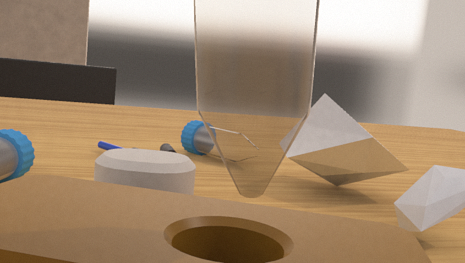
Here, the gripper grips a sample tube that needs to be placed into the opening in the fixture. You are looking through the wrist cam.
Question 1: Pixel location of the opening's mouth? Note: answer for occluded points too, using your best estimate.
(228, 236)

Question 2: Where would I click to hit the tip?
(251, 190)

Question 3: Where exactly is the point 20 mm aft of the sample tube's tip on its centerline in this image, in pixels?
(253, 110)

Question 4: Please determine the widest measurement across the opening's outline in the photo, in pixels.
113

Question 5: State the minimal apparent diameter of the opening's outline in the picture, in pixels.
40

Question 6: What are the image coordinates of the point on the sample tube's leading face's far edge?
(251, 183)

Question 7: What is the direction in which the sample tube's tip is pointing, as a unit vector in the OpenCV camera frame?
[0.00, 0.89, 0.46]

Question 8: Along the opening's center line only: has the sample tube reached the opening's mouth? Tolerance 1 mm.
no

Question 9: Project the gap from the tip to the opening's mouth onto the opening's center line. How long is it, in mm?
11.8 mm

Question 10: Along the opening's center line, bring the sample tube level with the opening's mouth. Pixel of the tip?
(245, 240)

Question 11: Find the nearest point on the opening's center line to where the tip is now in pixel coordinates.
(233, 187)

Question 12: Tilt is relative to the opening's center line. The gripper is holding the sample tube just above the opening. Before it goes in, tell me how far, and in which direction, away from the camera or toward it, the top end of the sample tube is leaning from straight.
20 degrees, toward the camera

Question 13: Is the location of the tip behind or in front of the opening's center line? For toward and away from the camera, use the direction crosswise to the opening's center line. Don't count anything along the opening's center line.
in front

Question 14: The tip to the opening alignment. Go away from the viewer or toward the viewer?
away

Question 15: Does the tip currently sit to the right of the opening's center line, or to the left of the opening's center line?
right

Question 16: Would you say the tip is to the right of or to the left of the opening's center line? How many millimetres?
4.0 mm right

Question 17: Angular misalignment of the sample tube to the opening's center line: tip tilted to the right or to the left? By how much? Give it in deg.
4° right

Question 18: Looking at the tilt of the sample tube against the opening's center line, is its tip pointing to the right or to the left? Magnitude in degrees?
4° right
